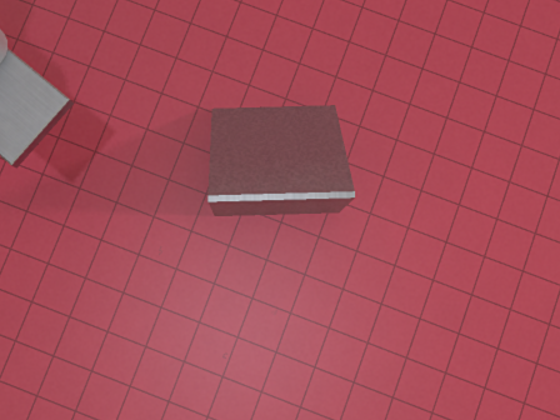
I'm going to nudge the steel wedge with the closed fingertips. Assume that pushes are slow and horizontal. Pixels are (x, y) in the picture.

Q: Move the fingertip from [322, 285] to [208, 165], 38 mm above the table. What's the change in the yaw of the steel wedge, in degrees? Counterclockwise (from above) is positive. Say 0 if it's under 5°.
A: -35
